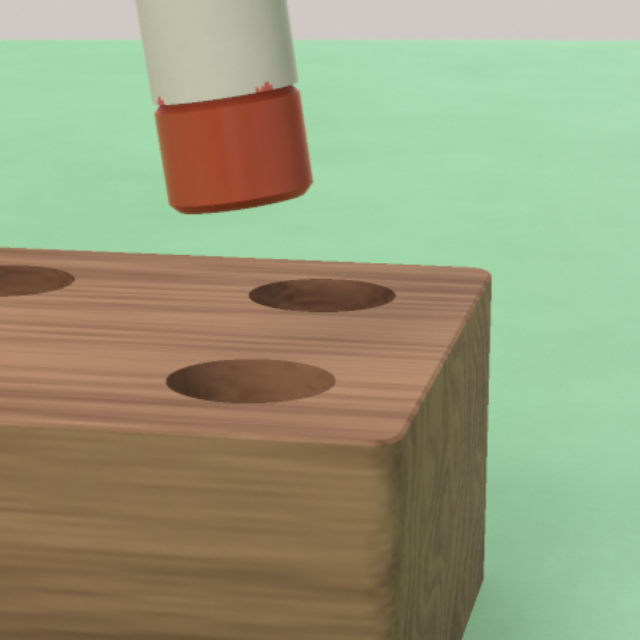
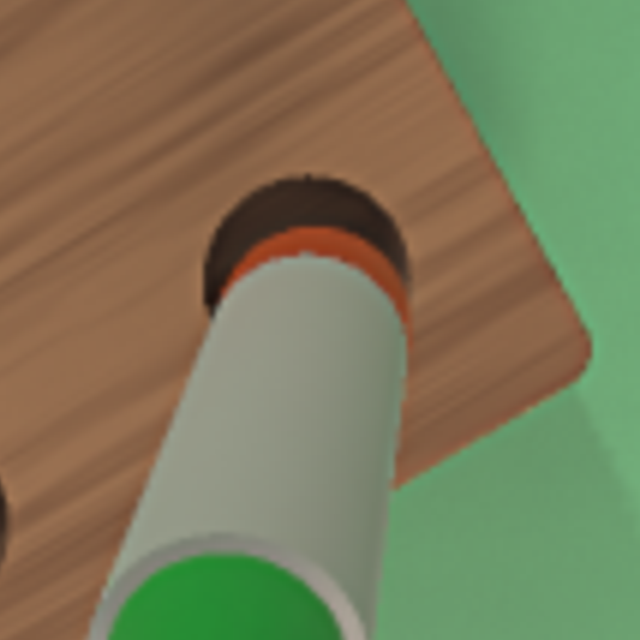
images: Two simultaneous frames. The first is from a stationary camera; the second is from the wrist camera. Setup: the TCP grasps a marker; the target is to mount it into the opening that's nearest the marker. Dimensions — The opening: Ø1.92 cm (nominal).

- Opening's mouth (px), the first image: (250, 380)
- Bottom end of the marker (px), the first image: (242, 201)
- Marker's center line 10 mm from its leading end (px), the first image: (228, 111)
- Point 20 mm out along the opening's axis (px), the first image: (249, 204)
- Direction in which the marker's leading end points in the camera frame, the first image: [0.15, 0.96, 0.24]
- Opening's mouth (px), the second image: (307, 281)
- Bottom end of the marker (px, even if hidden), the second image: (315, 320)
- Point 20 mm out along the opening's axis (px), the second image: (330, 322)
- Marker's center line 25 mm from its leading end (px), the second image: (296, 396)
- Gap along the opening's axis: 20.1 mm
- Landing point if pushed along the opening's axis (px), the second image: (293, 279)
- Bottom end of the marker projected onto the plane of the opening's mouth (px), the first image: (243, 378)
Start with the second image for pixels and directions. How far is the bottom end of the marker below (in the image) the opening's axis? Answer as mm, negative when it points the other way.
-0.2
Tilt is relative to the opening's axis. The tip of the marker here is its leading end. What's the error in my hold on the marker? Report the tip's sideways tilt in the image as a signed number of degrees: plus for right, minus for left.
9.1°
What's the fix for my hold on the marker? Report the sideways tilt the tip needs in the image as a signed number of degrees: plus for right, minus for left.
-9.1°
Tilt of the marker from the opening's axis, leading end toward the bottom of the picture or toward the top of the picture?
Up
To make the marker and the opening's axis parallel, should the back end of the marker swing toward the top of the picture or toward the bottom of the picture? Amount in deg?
2.7° up
